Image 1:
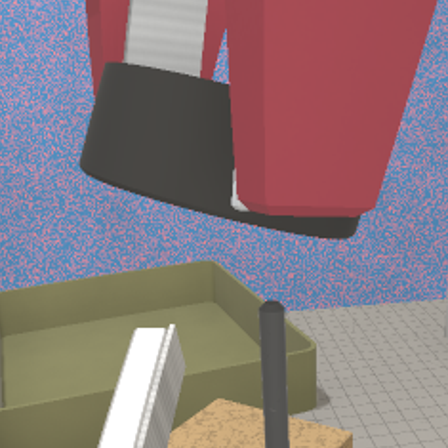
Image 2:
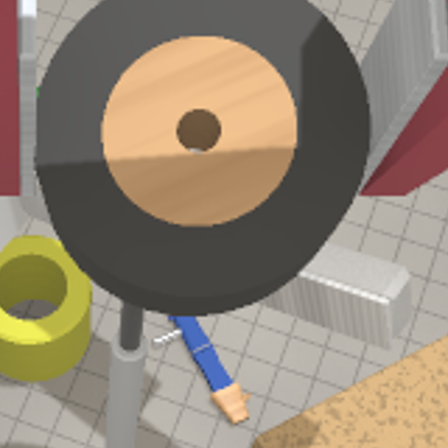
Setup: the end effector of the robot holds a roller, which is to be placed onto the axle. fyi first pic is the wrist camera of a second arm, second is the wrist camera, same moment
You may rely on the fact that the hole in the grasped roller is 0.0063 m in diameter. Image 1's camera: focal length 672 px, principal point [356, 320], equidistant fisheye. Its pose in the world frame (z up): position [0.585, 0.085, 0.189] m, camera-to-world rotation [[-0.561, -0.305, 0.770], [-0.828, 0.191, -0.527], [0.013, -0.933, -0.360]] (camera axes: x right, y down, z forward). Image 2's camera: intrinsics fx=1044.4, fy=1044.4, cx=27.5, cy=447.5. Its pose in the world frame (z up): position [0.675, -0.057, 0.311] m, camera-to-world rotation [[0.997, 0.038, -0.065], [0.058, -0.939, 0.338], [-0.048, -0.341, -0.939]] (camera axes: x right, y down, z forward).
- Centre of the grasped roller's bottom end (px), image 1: [216, 199]
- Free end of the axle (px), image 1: [271, 302]
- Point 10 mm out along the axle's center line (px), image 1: [269, 245]
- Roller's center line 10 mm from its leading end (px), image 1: [232, 142]
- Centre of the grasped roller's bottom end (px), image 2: [191, 168]
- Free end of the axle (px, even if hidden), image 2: [138, 255]
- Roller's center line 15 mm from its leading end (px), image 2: [197, 136]
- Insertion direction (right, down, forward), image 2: [0.05, 0.34, 0.94]
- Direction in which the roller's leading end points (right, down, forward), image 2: [0.10, 0.04, 0.99]
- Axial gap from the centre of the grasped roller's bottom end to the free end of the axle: 1.72 cm
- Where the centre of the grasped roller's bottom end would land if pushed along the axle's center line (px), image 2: [182, 226]
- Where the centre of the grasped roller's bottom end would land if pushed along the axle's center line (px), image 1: [221, 296]
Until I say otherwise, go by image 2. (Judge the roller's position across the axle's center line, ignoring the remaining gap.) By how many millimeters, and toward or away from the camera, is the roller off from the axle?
6.8 mm away from the camera.
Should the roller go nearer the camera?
Yes
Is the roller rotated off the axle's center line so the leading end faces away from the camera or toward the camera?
Away
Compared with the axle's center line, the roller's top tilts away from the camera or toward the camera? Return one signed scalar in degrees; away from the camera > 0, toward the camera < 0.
-18
